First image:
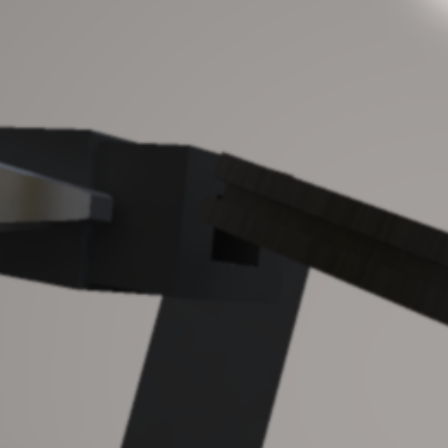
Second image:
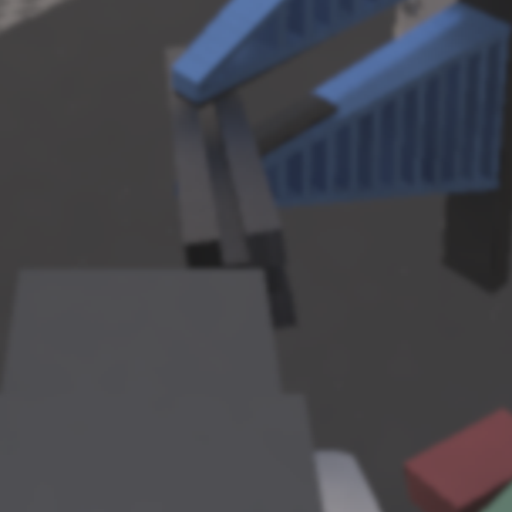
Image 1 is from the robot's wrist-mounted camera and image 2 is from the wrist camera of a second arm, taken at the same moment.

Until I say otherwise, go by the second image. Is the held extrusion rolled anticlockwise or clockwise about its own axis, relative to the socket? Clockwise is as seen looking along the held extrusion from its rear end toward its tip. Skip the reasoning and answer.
clockwise
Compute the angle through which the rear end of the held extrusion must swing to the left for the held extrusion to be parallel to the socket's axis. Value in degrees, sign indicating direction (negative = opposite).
-1
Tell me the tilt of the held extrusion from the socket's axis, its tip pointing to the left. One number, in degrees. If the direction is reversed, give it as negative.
-1
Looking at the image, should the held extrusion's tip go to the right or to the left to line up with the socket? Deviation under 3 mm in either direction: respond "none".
left
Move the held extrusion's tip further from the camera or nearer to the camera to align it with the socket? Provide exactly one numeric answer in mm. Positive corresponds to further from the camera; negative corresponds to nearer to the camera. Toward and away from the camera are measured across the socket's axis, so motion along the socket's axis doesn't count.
3.9
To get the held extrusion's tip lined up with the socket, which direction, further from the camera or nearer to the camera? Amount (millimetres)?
3.9 mm further
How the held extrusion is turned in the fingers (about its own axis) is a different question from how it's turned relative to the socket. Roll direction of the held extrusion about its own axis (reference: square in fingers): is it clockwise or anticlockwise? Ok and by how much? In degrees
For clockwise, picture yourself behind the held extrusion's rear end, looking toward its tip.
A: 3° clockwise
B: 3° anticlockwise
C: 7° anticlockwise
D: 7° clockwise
D
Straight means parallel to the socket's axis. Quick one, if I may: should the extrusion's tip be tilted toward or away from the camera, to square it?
Away
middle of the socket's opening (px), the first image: [238, 232]
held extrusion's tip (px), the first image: [234, 197]
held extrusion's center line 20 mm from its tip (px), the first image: [337, 237]
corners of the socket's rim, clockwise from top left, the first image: [217, 194], [264, 205], [258, 267], [210, 261]
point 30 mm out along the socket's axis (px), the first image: [389, 249]
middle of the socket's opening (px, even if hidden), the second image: [141, 376]
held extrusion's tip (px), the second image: [240, 285]
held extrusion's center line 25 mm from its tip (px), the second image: [226, 213]
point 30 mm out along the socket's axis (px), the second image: [141, 221]
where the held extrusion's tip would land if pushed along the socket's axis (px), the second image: [246, 334]
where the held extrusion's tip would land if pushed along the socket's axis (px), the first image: [192, 193]
